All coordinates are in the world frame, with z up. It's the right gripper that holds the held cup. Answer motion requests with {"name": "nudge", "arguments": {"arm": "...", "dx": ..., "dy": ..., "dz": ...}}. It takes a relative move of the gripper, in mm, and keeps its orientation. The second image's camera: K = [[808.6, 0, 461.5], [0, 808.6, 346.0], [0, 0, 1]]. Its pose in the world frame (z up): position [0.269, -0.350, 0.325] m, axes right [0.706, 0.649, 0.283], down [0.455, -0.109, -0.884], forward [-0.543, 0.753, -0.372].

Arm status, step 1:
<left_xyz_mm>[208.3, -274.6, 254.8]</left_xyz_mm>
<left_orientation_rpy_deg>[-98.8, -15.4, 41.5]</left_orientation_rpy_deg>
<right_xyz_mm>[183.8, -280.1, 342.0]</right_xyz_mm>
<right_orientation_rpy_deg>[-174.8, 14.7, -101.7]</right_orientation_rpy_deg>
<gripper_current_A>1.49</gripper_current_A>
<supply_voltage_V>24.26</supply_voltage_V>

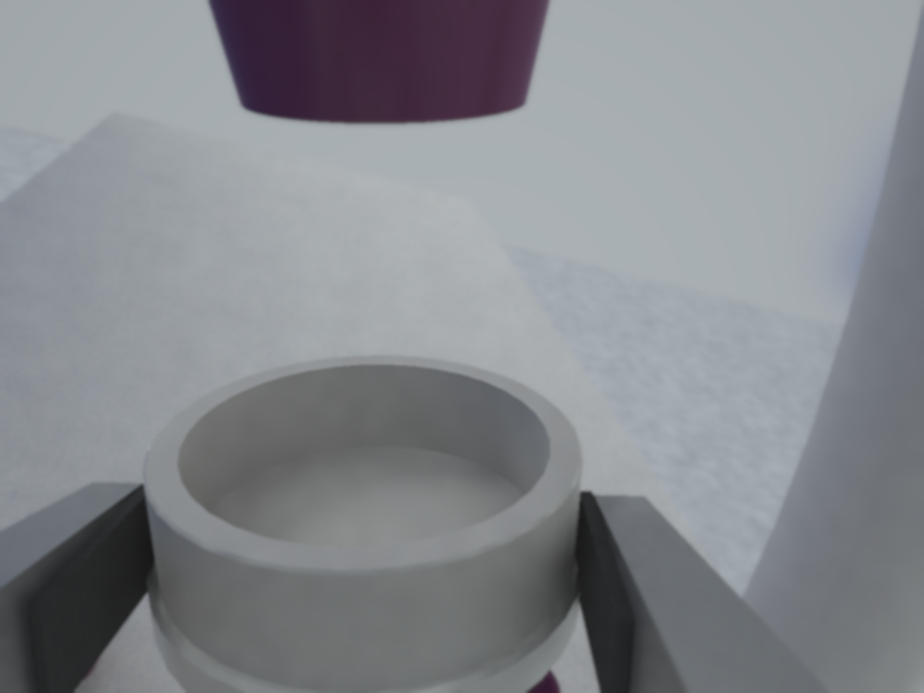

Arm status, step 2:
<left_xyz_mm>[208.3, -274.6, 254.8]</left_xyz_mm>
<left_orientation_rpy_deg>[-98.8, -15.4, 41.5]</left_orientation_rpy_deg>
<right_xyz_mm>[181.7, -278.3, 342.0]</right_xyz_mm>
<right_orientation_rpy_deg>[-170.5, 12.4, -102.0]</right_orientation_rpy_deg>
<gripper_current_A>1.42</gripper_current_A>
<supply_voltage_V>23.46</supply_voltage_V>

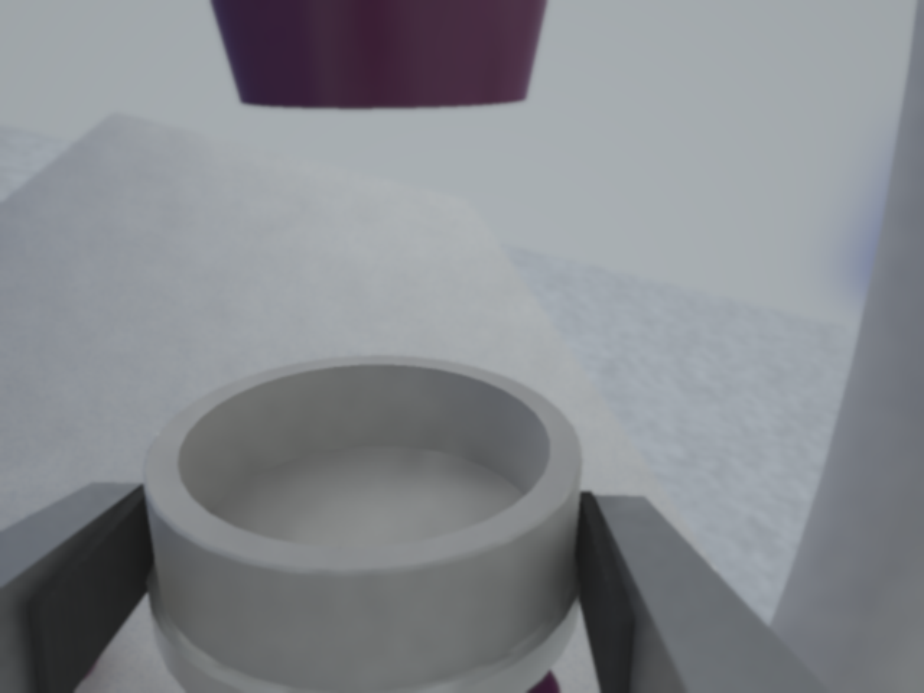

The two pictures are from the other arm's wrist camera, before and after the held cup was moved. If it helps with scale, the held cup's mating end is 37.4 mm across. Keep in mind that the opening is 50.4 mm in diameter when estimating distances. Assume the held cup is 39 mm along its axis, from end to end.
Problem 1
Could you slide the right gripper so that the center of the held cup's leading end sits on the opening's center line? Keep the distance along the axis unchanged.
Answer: {"name": "nudge", "arguments": {"arm": "right", "dx": 7.0, "dy": -10.6, "dz": -0.4}}
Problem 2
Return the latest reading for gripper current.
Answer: 1.42 A
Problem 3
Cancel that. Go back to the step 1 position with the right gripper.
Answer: {"name": "nudge", "arguments": {"arm": "right", "dx": 2.1, "dy": -1.8, "dz": 0.0}}
